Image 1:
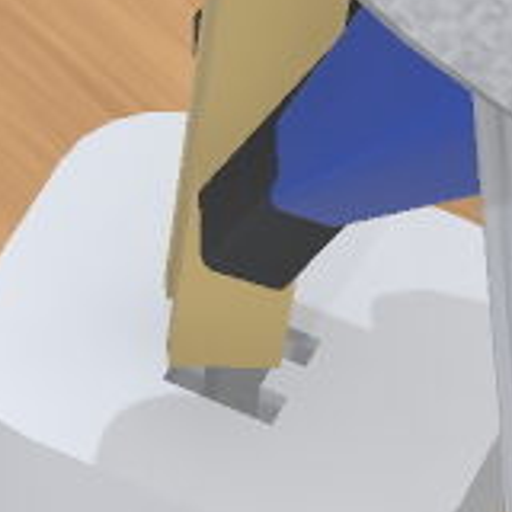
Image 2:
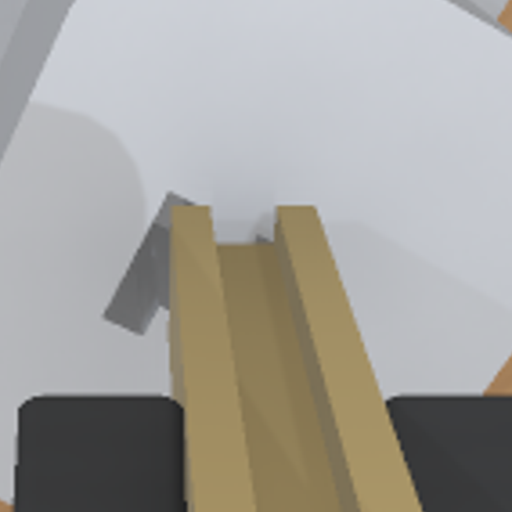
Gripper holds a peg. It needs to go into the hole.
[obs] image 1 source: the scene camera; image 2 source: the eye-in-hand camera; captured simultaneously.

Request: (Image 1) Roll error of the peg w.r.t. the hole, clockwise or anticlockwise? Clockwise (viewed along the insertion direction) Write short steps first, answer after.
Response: Across its tip, its midline runs from (166, 319) to (277, 322)
Matched to the hole, that would run from (171, 298) to (272, 342)
So it's rolled about 27° anticlockwise
=> Anticlockwise

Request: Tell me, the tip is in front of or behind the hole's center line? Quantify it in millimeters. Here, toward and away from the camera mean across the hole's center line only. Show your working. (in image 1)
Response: Image 1: tip at (222, 320), hole at (242, 359)
Image 2: tip at (239, 273), hole at (199, 286)
Let g be the gap along the axis, d the offset away from image 1's camera, and s the offset to the right in image 1
s ≈ -2.0 mm
In image 1 it looks 2.8 mm out along the axis: 0.6 g + 0.8 d = 2.8
In image 2 it looks 2.7 mm across the axis (right is positive): 0.93 d - 0.37 s = 2.7
Solving: g = 1.9 mm, d = 2.1 mm
=> Behind, 2.1 mm

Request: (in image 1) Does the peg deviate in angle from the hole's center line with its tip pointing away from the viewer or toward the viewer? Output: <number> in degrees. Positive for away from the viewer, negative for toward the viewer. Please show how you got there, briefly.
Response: Tip at (222, 320)
30 mm back along its center line: (260, 88)
If it were straight, that would be at (255, 75)
The difference has a component of 11.5 px toward the viewer
At about 10.31 px/mm, that's 11.5 / 10.31 = 1.1 mm
Its tail end leans asin(1.1 / 30) = 2° that way, so its tip points away from the viewer
=> 2

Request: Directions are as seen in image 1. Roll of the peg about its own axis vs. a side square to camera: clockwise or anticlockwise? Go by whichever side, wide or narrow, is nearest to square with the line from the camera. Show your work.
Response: Across its tip, its midline runs from (166, 319) to (277, 322)
Square to the camera, that would run from (166, 312) to (277, 329)
So it's rolled about 9° anticlockwise
=> Anticlockwise

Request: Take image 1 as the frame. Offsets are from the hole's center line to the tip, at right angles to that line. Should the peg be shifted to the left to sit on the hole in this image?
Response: No

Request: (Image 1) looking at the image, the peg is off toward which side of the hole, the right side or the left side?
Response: the left side

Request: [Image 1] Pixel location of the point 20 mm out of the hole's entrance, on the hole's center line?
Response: (265, 202)

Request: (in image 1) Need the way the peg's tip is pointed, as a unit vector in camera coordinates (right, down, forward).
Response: [-0.02, 0.54, 0.84]

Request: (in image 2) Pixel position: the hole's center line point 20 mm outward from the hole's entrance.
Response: (231, 437)

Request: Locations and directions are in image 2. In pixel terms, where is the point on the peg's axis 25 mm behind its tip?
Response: (277, 483)

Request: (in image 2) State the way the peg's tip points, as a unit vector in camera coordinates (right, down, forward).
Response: [0.00, -0.57, 0.82]

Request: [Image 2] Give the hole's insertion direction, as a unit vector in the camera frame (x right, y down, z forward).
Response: [-0.04, -0.56, 0.83]

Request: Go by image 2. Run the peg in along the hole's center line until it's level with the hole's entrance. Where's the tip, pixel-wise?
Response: (236, 261)

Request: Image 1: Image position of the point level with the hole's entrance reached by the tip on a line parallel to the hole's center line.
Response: (220, 335)

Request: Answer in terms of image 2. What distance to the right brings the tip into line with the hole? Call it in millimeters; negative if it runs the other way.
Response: -2.7

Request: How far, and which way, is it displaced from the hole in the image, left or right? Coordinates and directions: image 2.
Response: 2.7 mm right
